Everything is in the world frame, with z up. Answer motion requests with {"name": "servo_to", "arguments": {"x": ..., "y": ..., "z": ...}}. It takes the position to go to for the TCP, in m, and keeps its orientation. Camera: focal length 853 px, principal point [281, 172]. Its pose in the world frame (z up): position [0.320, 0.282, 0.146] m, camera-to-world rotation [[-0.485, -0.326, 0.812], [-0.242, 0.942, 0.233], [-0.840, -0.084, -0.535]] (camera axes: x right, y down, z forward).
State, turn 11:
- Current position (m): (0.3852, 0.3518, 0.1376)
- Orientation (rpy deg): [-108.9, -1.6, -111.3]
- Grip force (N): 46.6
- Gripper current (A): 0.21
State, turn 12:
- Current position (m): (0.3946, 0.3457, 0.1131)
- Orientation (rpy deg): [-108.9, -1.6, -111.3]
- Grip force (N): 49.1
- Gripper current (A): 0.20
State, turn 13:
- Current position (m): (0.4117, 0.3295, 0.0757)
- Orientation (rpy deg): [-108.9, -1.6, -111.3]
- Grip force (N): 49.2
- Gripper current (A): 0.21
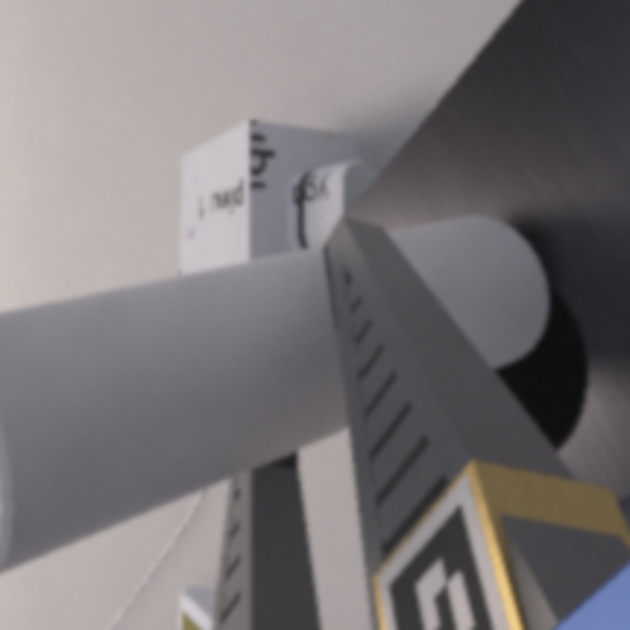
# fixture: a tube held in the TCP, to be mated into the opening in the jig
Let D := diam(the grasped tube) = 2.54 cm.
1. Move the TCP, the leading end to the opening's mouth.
{"name": "servo_to", "arguments": {"x": 0.4042, "y": 0.3394, "z": 0.0726}}
